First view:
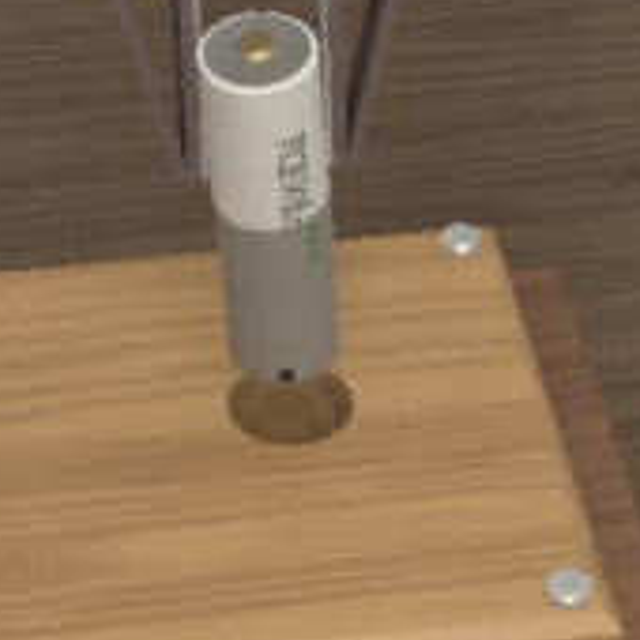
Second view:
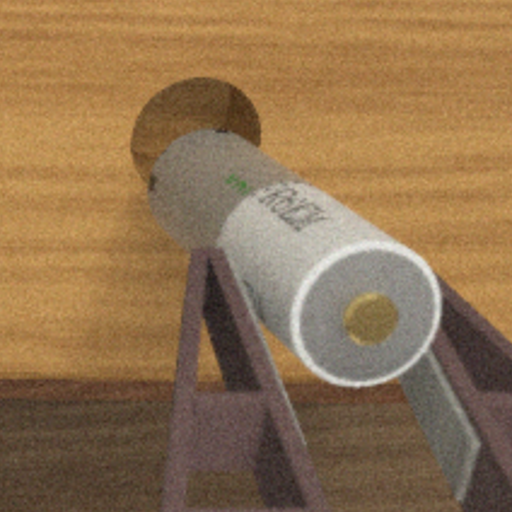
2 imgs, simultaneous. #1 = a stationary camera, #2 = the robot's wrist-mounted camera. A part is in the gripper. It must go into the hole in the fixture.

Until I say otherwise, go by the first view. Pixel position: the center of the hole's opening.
(290, 403)
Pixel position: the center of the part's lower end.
(285, 344)
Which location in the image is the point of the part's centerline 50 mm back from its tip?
(257, 49)
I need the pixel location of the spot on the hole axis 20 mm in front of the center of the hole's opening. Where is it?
(288, 280)
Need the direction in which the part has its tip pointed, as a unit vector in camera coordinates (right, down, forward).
[0.10, 0.75, 0.65]
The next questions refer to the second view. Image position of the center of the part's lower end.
(205, 186)
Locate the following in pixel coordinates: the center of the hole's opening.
(195, 140)
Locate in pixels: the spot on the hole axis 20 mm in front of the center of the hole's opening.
(233, 196)
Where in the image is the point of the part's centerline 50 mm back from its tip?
(367, 316)
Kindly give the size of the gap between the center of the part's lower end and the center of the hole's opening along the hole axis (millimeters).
6.9 mm
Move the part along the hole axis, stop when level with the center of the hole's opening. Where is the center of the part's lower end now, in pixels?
(193, 167)
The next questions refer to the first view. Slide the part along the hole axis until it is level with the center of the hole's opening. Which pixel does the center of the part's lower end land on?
(285, 385)
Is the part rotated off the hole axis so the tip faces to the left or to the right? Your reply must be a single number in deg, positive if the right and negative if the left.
3.4
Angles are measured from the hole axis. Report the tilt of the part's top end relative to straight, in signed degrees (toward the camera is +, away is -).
+6.4°
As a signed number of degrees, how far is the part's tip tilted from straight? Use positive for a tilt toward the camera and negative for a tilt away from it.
-6.4°
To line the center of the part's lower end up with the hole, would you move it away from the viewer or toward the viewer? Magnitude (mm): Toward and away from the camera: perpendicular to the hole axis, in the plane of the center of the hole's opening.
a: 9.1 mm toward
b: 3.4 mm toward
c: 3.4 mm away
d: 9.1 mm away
b
